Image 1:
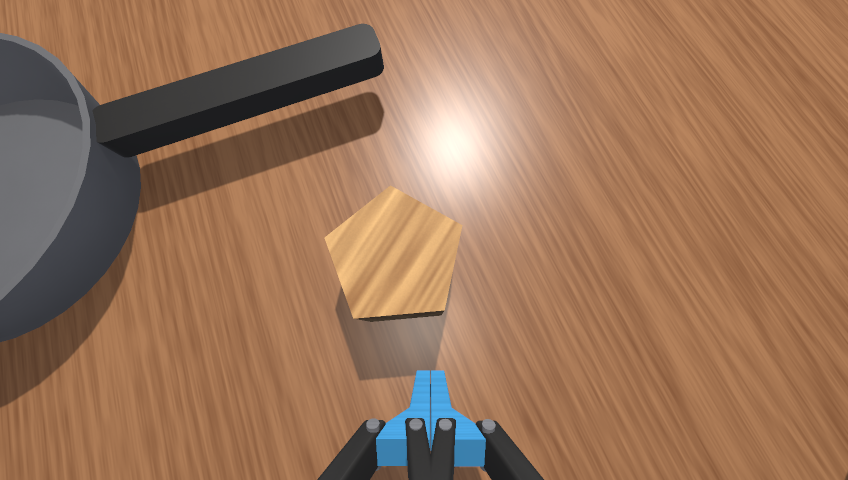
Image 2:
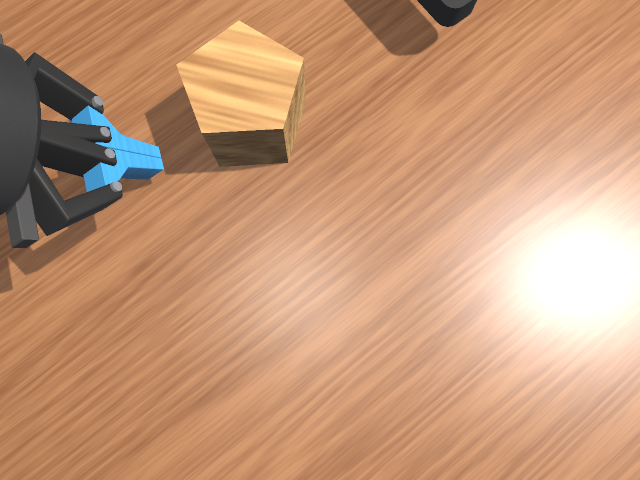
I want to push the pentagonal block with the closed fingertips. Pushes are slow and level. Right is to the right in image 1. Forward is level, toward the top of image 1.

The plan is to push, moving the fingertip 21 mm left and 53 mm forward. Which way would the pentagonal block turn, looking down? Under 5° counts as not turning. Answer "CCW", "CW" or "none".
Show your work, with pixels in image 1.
The push goes from (430, 382) to (385, 265).
In image 1, it goes mostly up.
The center of mass is at (399, 263).
The push's line passes left of the center of mass.
Pushing up, left of the center of mass, turns it clockwise.
Answer: CW
